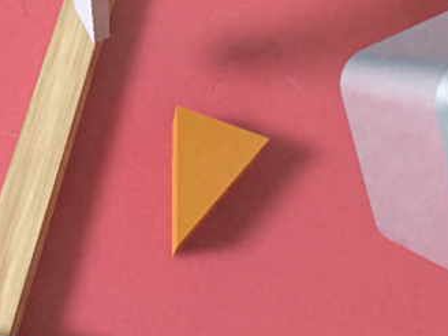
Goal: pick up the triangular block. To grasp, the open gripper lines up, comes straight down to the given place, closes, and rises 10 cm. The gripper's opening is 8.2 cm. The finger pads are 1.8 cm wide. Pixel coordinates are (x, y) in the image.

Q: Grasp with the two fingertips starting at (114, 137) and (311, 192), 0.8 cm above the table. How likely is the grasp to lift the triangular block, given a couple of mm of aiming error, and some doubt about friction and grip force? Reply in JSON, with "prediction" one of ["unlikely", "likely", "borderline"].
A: {"prediction": "likely"}
